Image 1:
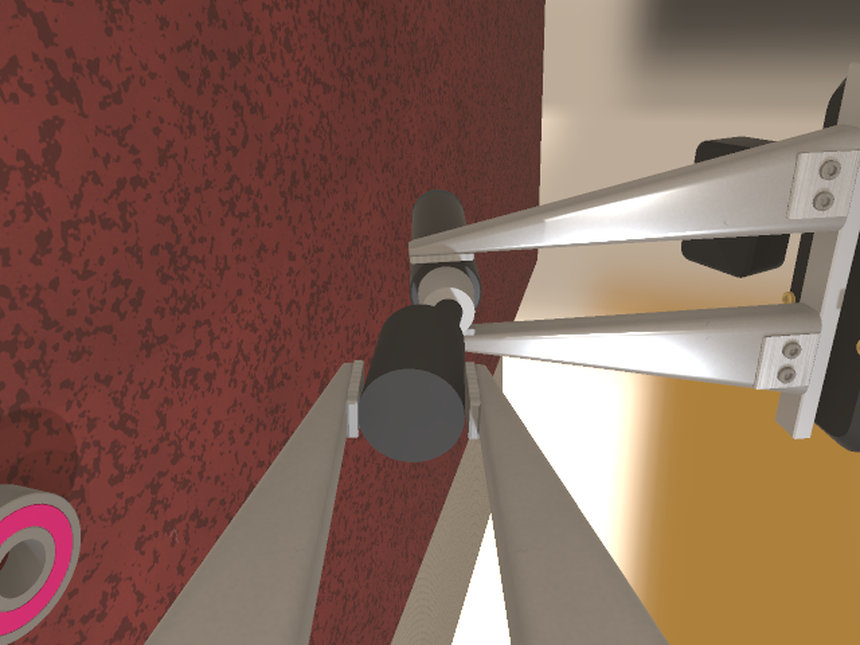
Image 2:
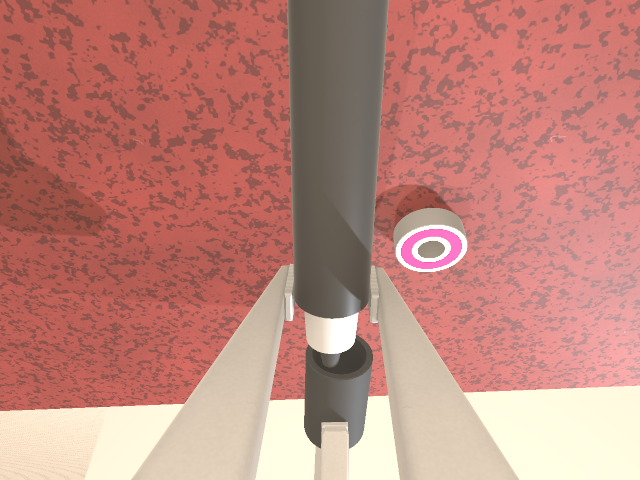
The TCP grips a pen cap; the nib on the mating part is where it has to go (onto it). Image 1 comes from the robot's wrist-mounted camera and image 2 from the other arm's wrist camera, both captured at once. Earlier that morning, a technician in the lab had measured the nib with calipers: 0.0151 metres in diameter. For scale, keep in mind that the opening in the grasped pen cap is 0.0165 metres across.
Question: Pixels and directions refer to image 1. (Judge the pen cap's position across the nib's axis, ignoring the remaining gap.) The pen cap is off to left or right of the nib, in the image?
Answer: Left
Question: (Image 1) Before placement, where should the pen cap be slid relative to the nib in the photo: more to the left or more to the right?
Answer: It should be slid more to the right.
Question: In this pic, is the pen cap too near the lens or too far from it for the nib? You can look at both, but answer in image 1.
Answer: Too far
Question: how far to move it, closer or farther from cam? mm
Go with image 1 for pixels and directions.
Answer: closer, 2.6 mm
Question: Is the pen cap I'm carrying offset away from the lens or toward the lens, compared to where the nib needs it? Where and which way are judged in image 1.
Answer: It's offset away from the lens.
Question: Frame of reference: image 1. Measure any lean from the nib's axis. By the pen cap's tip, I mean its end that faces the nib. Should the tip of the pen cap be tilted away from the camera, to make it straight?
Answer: No
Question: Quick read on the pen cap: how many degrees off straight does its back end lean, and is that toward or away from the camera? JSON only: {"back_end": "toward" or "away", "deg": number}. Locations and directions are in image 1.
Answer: {"back_end": "toward", "deg": 2}
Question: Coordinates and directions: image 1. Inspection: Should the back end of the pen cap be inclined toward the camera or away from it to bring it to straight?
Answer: The back end should be inclined 2° away from the camera.
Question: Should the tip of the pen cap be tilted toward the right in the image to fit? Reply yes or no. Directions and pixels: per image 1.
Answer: no
